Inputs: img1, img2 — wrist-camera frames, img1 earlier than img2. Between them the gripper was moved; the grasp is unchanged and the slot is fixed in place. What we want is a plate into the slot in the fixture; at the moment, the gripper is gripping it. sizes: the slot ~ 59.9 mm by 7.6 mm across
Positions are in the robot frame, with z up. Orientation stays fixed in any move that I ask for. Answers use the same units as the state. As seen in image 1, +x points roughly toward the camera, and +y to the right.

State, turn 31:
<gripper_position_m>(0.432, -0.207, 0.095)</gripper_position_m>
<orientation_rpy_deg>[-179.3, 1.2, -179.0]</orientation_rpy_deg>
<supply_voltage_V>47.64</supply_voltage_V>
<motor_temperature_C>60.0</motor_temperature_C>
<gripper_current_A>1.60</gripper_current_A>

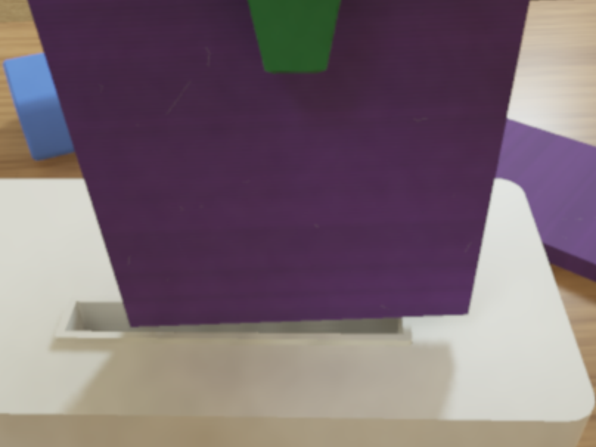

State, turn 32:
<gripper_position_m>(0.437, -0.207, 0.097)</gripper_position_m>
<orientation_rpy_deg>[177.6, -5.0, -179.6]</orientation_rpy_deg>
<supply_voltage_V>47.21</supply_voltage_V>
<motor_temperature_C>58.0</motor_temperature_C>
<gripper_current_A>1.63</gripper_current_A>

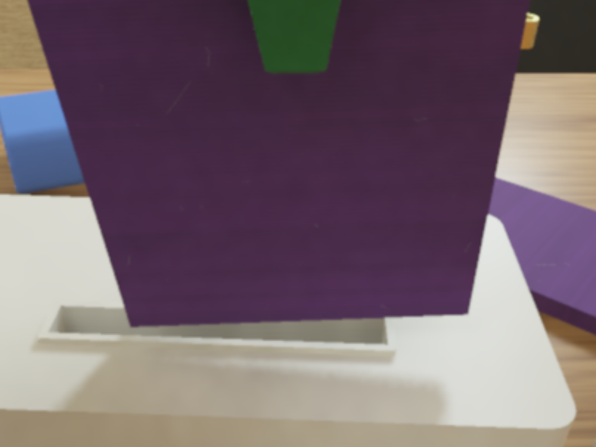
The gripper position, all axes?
(0.437, -0.207, 0.097)

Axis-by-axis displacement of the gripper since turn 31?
(0.005, 0.000, 0.002)

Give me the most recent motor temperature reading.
58.0 C
